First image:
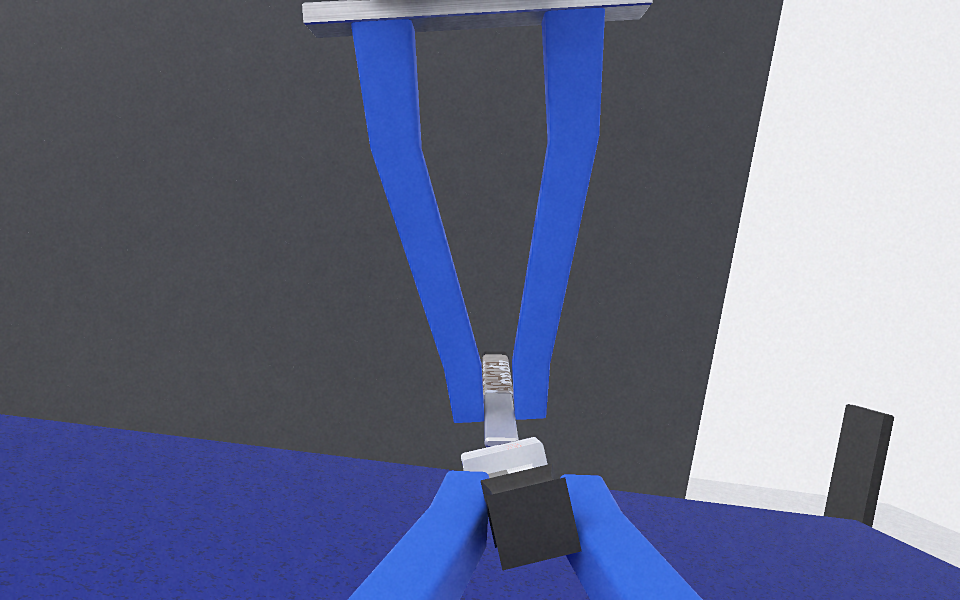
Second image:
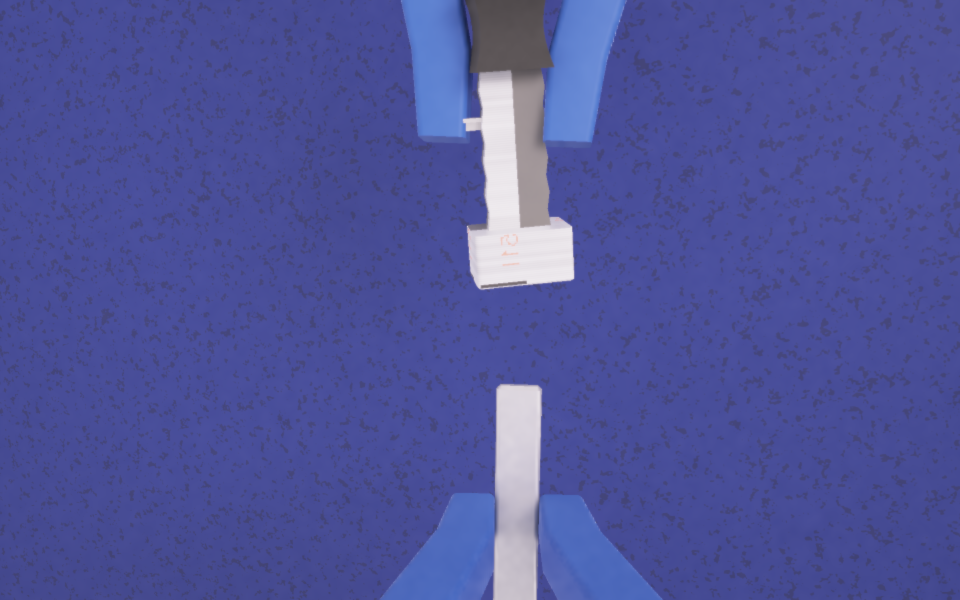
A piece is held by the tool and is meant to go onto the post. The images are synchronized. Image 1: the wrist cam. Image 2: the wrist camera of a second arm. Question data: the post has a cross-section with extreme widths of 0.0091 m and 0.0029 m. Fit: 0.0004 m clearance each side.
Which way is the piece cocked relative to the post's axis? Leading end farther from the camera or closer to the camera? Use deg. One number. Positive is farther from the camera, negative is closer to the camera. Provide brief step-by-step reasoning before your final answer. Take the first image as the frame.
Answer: Leading end at (504, 470)
50 mm back along its center line: (530, 517)
If it were straight, that would be at (510, 559)
The difference has a component of 39.0 px closer to the camera
At about 5.33 px/mm, that's 39.0 / 5.33 = 7.3 mm
Its rear end leans asin(7.3 / 50) = 8° that way, so its leading end points farther from the camera
=> 8

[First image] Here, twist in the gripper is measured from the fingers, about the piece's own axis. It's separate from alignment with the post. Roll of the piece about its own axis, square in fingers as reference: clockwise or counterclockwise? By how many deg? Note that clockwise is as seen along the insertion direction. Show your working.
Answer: Across its leading end, its midline runs from (465, 479) to (542, 461)
Square in the fingers, that would run from (464, 469) to (542, 470)
So it's rolled about 14° counterclockwise
=> Counterclockwise, 14°

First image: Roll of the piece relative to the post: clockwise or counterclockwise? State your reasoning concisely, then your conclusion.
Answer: Across its leading end, its midline runs from (465, 479) to (542, 461)
Matched to the post, that would run from (464, 470) to (542, 470)
So it's rolled about 13° counterclockwise
=> Counterclockwise

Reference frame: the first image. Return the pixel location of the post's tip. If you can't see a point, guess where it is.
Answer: (501, 443)

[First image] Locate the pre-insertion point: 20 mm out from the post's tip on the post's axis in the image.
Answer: (503, 467)

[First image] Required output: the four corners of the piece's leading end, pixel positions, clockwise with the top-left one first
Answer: (460, 453), (536, 435), (547, 486), (471, 505)

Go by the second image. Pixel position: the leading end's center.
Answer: (521, 277)

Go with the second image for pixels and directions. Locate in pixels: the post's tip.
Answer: (519, 385)

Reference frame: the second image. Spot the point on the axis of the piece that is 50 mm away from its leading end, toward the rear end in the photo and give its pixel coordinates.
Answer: (506, 12)

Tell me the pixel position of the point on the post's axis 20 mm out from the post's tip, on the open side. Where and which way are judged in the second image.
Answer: (521, 287)

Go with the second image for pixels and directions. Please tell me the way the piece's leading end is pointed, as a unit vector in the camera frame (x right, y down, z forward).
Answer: [0.07, 0.96, 0.27]

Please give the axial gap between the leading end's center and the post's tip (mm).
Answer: 21.9 mm

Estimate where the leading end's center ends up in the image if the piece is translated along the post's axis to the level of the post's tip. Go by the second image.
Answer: (519, 385)

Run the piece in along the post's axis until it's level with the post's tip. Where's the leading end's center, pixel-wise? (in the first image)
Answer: (501, 443)
